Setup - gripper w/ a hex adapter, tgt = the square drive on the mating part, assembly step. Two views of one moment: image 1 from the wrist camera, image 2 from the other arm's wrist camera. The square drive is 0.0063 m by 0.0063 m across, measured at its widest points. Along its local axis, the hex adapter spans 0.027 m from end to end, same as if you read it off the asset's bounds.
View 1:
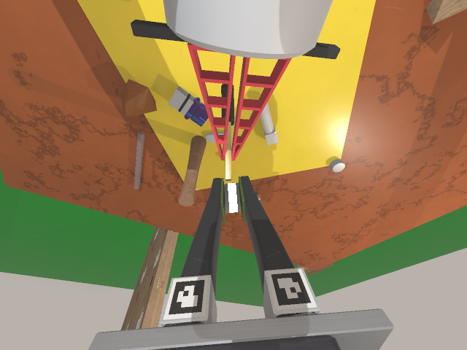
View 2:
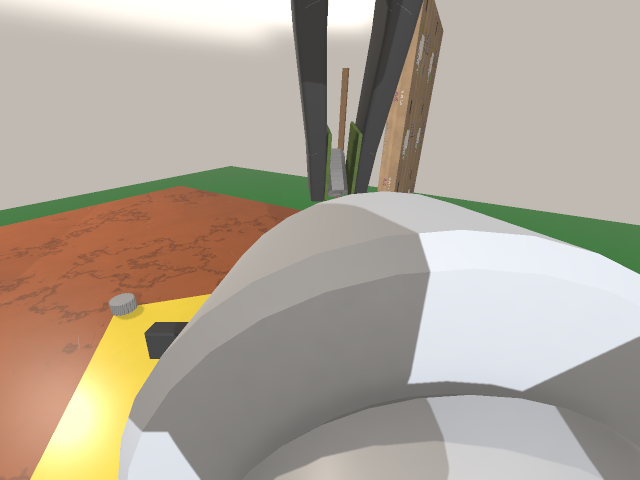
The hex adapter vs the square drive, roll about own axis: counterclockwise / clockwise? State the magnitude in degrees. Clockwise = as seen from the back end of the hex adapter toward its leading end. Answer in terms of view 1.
Hard to tell from this view: somewhere between 11° clockwise and 19° counterclockwise. A closer look or another angle would help.
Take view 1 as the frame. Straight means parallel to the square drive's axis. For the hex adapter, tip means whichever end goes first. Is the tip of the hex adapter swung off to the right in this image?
No.
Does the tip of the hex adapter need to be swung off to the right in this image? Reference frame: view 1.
Yes.
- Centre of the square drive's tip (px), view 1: (228, 180)
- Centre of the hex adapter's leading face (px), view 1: (231, 184)
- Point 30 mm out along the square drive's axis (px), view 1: (228, 212)
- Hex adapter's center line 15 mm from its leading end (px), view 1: (232, 199)
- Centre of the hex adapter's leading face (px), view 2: (336, 193)
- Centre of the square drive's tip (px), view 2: (341, 199)
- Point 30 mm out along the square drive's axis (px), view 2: (340, 153)
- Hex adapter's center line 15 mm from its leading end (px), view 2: (334, 170)
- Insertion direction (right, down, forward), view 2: [0.02, 0.99, -0.16]
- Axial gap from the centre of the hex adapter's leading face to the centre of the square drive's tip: 4 mm
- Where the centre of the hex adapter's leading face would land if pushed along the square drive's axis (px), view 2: (336, 199)
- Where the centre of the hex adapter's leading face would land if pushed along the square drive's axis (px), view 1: (231, 180)
